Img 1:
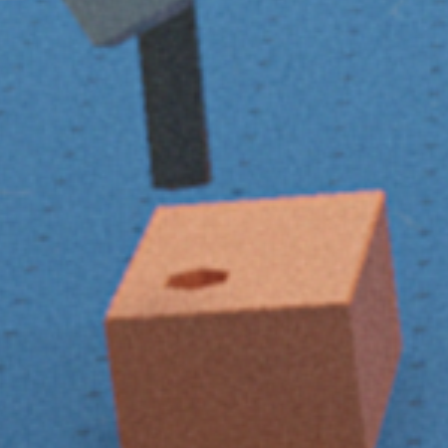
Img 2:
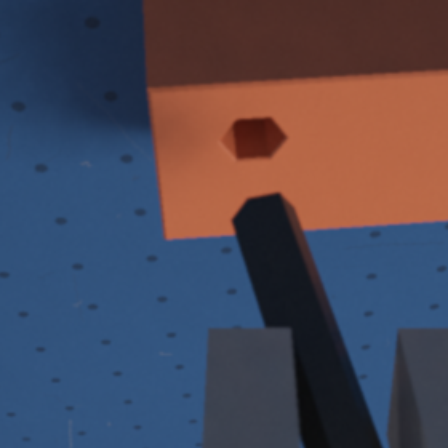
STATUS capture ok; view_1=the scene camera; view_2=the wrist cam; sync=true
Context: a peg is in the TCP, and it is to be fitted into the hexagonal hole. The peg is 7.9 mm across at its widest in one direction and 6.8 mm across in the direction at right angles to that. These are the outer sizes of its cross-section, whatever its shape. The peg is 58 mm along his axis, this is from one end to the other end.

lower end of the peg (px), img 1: (182, 186)
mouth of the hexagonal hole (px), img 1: (196, 279)
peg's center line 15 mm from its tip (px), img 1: (170, 60)
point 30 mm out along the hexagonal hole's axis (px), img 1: (165, 37)
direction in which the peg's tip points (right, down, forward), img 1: [0.10, 0.99, 0.08]
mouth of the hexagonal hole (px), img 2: (253, 140)
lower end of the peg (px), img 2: (262, 211)
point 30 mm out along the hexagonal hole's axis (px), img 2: (278, 345)
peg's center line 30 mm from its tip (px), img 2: (338, 435)
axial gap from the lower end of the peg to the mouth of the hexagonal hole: 11.6 mm
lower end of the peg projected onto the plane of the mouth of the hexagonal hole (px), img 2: (253, 138)
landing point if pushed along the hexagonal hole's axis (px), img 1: (194, 279)
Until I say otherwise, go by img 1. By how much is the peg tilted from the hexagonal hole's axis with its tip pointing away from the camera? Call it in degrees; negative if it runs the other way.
-9
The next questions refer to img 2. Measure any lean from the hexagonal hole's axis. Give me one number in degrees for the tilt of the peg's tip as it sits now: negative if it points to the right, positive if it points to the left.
+10°
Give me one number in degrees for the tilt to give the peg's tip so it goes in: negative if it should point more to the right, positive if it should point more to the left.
-10°
